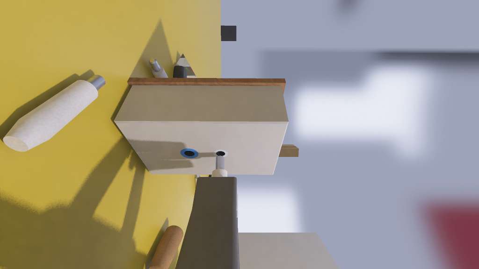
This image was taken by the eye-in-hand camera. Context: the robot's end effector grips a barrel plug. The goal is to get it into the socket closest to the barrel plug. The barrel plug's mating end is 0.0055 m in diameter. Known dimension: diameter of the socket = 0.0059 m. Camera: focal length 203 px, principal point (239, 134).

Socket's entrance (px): (220, 153)
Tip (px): (220, 156)
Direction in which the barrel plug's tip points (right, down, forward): [-0.04, -0.80, 0.59]
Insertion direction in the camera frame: [0.00, -0.78, 0.62]
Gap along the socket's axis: 1.8 mm
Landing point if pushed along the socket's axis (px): (220, 154)
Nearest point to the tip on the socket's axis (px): (220, 156)
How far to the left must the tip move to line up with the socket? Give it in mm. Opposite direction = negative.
-0.1
